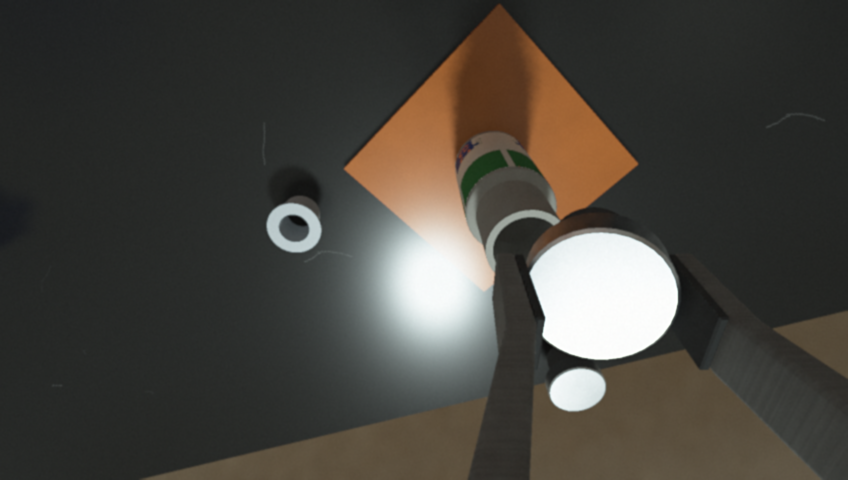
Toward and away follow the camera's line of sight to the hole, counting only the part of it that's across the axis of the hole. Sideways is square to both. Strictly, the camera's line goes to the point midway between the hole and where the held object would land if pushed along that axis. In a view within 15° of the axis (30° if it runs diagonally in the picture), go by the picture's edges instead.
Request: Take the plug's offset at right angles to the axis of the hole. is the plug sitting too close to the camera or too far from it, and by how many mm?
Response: too close to the camera, 14.3 mm
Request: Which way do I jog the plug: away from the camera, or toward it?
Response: away
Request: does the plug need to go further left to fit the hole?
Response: yes
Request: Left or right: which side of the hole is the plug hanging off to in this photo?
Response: right
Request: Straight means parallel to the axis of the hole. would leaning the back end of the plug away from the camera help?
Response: yes
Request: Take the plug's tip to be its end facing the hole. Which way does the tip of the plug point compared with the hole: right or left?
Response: Right
